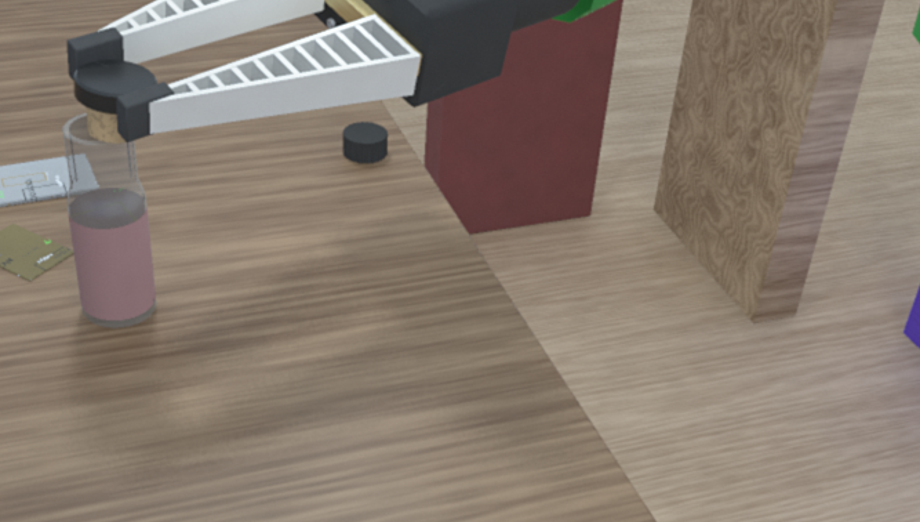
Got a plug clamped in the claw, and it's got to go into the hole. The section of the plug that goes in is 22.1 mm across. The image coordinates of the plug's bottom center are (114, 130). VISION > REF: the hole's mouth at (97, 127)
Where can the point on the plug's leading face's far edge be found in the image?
(113, 118)

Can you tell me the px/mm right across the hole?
2.6

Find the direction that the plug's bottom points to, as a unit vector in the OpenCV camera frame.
[-0.17, 0.80, 0.57]

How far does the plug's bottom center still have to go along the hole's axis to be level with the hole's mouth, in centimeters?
0.3 cm

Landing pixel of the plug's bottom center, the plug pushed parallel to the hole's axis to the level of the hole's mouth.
(115, 137)

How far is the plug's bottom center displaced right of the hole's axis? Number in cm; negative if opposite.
0.6

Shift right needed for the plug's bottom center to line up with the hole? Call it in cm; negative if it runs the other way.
-0.6

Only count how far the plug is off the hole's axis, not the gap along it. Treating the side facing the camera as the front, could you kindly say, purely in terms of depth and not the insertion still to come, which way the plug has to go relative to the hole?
Toward the back

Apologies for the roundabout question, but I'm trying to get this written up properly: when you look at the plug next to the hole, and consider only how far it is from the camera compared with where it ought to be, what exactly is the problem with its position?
It's too close to the camera

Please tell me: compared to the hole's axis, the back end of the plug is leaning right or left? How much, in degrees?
right, 7°
